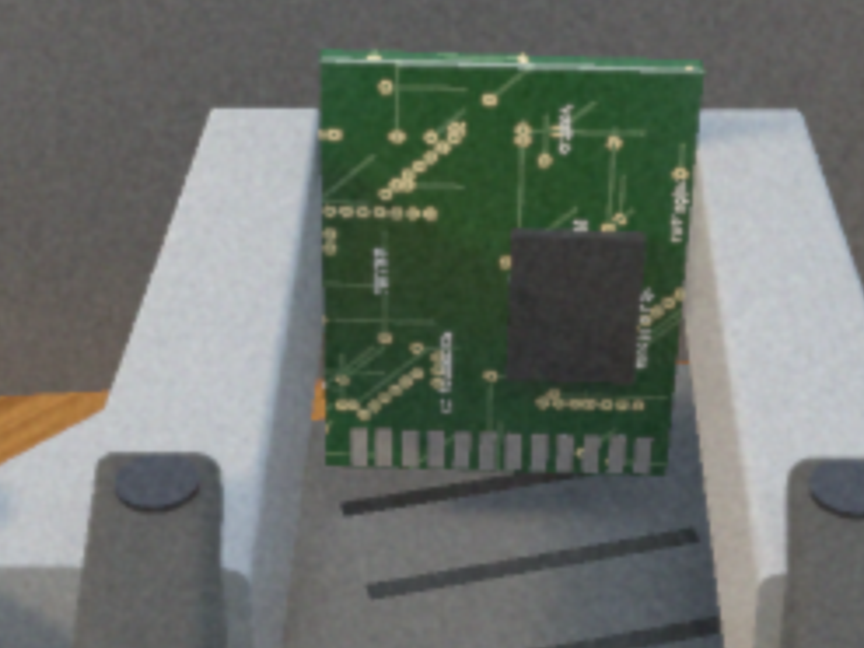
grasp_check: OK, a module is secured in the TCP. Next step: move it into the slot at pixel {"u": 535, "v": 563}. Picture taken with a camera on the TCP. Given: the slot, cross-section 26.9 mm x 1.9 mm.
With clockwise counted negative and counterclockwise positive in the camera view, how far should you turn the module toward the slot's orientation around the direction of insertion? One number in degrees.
+15°
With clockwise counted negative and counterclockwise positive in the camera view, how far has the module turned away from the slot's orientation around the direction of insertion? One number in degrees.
-15°
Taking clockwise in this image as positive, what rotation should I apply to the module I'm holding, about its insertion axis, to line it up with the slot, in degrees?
-15°
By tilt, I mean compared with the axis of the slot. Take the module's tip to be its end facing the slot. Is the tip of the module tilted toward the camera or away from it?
away
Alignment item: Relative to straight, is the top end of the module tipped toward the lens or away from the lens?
The top end is tipped 2° toward the lens.
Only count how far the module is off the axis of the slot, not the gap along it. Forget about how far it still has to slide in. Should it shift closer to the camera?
Yes
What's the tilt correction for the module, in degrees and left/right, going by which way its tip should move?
2° right
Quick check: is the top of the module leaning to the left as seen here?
No.
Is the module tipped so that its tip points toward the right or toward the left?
Its tip points toward the left.
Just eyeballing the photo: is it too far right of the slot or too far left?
It's too far left.
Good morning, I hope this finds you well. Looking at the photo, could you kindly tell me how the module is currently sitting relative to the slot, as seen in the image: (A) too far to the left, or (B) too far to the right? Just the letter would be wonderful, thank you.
A
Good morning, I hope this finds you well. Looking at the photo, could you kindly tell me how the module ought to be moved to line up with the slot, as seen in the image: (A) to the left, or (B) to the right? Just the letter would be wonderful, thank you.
B
